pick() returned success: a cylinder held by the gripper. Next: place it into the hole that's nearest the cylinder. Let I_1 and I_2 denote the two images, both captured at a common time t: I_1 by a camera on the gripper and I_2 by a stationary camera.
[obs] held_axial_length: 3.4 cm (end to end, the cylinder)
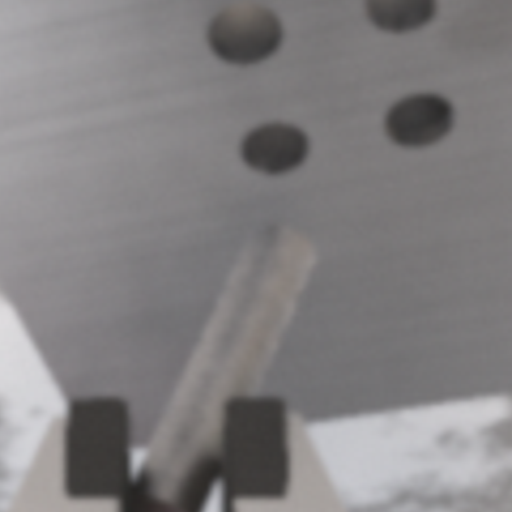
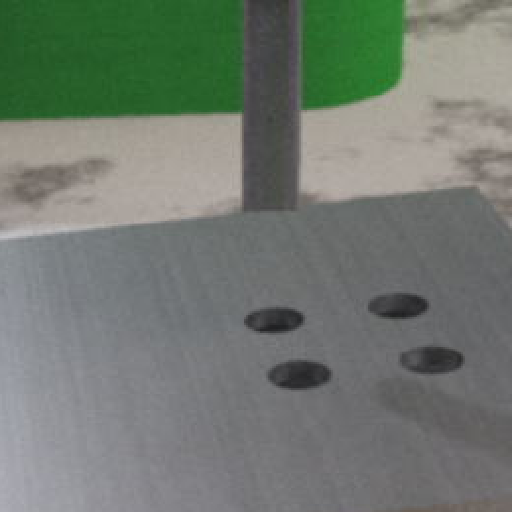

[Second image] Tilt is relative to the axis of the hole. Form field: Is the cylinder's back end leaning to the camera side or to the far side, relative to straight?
The back end leans 21° to the far side.
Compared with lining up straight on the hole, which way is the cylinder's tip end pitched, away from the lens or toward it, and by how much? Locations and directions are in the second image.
Toward the lens, 21°
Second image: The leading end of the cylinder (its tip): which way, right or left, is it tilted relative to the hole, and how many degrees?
Left, 2°
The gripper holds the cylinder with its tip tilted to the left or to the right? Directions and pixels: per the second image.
The tip is tilted to the left.
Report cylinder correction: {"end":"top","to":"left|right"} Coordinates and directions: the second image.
{"end":"top","to":"left"}
